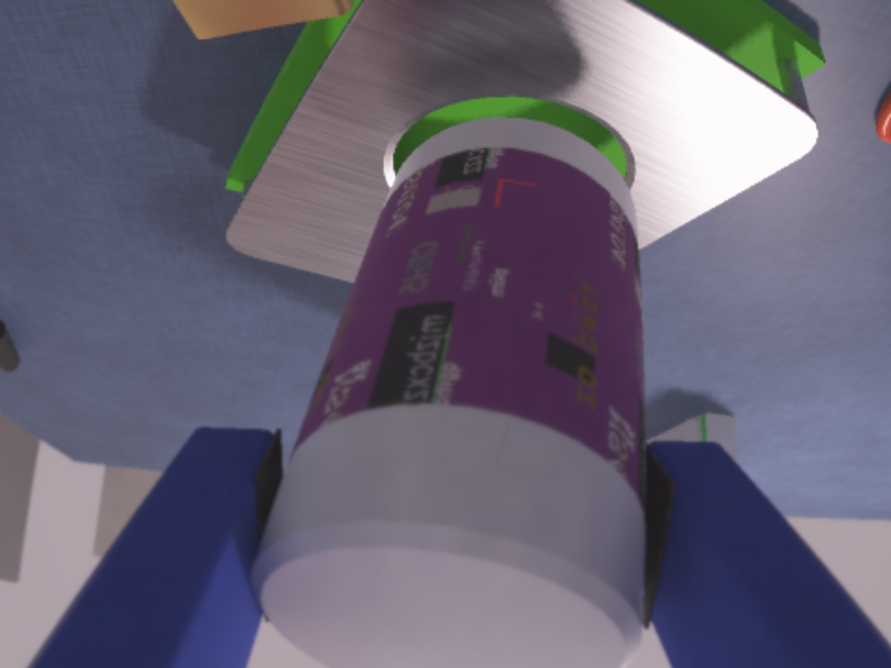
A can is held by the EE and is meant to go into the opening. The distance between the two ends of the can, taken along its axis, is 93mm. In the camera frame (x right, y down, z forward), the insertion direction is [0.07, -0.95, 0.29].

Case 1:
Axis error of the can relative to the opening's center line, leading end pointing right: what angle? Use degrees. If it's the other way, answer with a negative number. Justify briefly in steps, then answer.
Leading end at [512, 223]
50 mm back along its center line: [483, 400]
If it were straight, that would be at [505, 456]
The difference has a component of 23.2 px left
At about 5.71 px/mm, that's 23.2 / 5.71 = 4.1 mm
Its rear end leans asin(4.1 / 50) = 5° that way, so its leading end points right
So: 5

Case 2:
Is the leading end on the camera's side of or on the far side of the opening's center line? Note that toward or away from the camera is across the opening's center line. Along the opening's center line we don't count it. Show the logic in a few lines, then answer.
Leading end at [512, 223], opening at [509, 174]
Gap along the axis ≈ 18.2 mm
Pushed straight in, it lands at [512, 153]
Its miss has a component of 20.8 px towards the camera
Scale that way ≈ 2.53 px/mm
Offset = 20.8 / 2.53 = 8.2 mm
So: camera's side

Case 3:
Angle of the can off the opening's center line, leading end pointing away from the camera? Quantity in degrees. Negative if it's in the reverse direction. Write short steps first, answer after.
If it were straight, the can would be seen about 59° from end-on
It's seen about 35° from end-on
Its rear end leans 59 - 35 = 24° towards the camera, so its leading end points away from the camera
So: 24
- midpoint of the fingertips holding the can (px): [459, 504]
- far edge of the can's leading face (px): [506, 308]
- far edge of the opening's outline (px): [508, 232]
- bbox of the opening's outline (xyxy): [392, 100, 626, 232]
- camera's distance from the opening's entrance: 18.0 cm
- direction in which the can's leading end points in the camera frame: [0.18, -0.75, 0.64]
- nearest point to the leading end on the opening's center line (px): [508, 242]
